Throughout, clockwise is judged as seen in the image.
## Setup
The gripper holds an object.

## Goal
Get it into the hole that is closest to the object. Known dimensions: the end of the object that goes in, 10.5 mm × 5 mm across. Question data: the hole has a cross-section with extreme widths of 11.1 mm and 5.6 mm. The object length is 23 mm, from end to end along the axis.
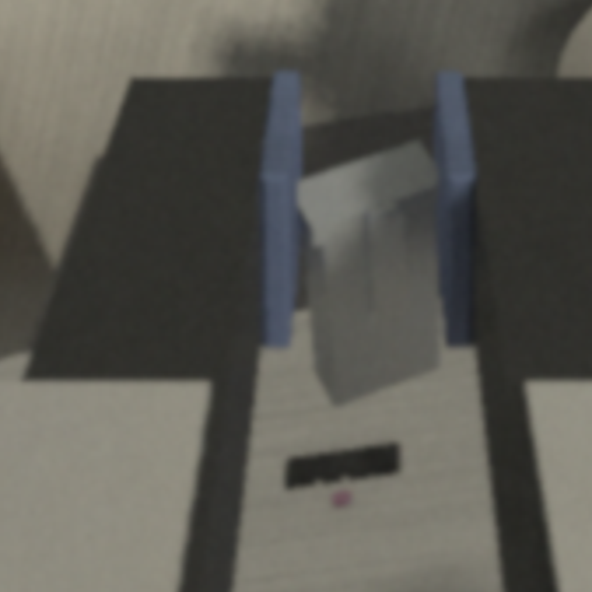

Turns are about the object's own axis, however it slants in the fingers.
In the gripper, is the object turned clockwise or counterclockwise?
counterclockwise
